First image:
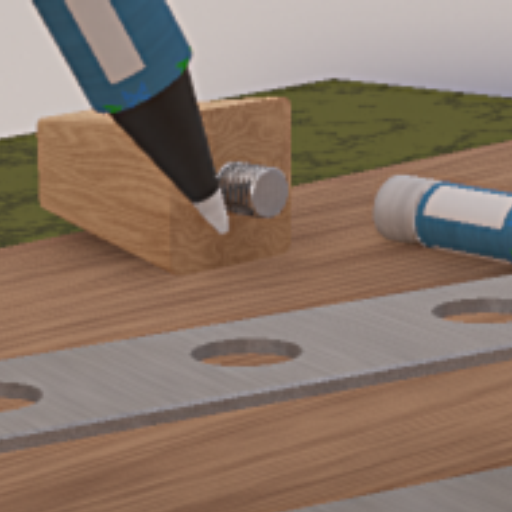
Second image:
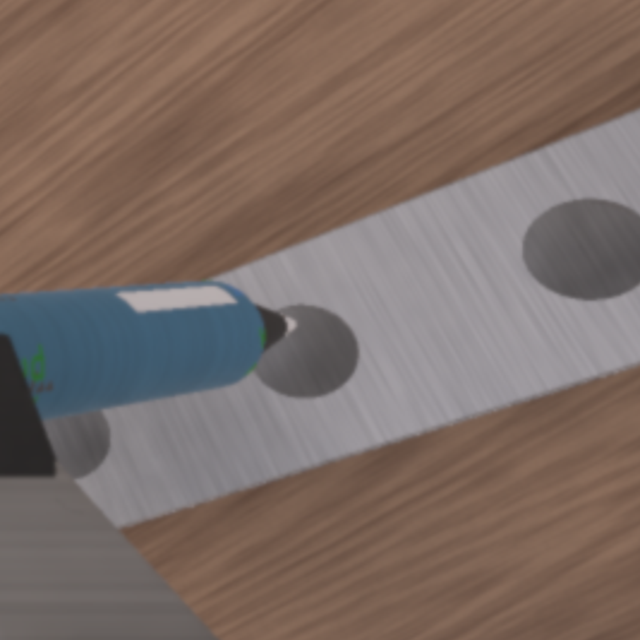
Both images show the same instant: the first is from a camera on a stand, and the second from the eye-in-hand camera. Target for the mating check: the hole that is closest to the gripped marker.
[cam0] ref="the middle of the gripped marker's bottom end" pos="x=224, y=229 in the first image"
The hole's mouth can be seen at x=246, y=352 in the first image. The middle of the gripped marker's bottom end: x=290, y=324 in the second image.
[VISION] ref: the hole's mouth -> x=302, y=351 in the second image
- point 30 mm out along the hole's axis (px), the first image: x=244, y=100
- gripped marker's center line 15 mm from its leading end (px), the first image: x=167, y=126
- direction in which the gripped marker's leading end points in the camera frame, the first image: [0.50, 0.69, 0.52]
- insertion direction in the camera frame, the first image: [0.06, 0.92, 0.40]
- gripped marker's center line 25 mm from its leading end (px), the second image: x=193, y=336
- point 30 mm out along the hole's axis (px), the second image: x=323, y=318
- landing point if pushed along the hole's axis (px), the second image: x=283, y=339
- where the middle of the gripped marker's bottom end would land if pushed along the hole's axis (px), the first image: x=226, y=349

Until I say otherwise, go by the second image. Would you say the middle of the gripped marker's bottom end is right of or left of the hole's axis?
left

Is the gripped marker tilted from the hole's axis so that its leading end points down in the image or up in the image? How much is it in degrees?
9.0 degrees up

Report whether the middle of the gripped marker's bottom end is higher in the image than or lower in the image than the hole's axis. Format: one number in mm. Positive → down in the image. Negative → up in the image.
-1.8

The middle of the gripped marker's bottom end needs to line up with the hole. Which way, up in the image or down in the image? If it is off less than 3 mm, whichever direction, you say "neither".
neither

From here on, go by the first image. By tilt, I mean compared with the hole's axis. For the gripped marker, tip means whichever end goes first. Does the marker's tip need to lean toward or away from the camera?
It needs to lean toward the camera.

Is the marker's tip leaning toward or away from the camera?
It's leaning away from the camera.
